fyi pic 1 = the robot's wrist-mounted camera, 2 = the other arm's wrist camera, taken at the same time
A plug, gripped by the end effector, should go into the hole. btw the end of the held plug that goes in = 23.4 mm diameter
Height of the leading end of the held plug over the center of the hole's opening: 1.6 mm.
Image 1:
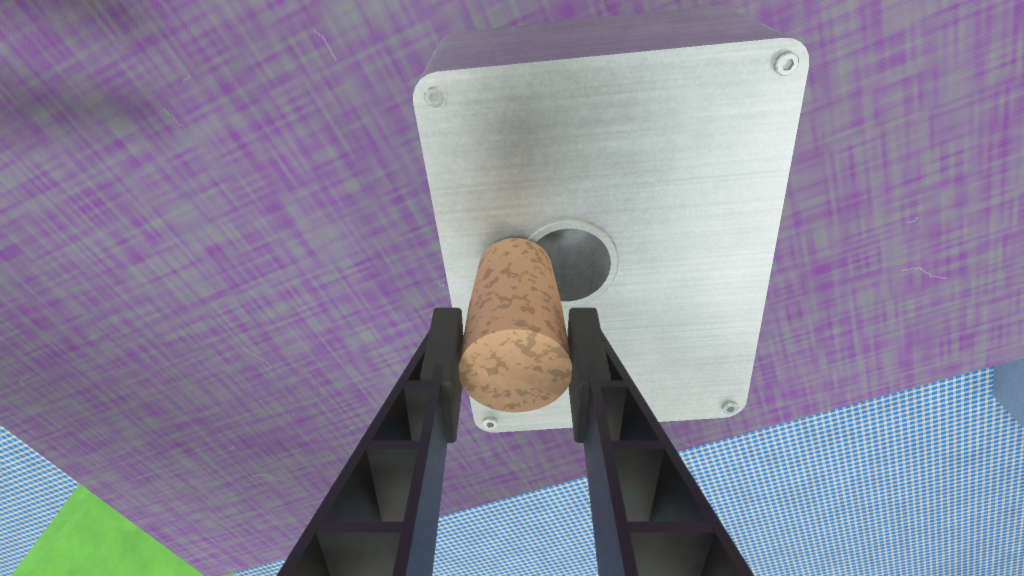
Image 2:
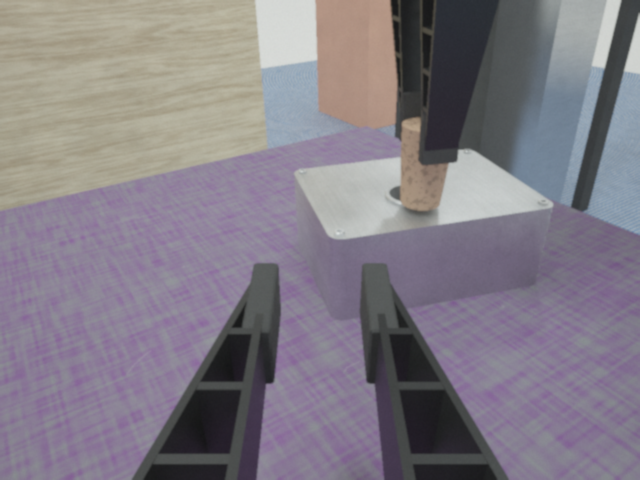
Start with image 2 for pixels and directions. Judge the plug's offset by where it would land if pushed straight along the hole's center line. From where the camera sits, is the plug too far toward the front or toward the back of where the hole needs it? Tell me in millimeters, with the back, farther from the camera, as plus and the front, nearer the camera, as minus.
-14 mm
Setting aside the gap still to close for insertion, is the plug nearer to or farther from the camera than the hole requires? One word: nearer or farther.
nearer
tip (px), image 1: [515, 269]
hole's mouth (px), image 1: [567, 266]
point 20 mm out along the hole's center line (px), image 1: [573, 309]
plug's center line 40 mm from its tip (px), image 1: [515, 371]
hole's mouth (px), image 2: [411, 193]
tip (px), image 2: [420, 202]
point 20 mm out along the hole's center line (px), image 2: [413, 158]
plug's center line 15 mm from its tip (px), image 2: [423, 174]
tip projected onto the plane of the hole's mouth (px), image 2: [419, 204]
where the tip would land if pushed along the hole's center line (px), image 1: [515, 266]
